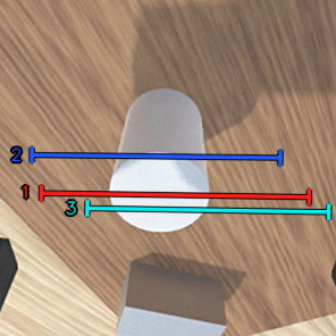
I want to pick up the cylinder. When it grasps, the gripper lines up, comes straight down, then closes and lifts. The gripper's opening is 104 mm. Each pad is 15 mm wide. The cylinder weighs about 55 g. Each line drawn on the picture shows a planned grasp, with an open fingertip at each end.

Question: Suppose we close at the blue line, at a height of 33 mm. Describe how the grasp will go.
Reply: It's held firmly, and lifts cleanly.
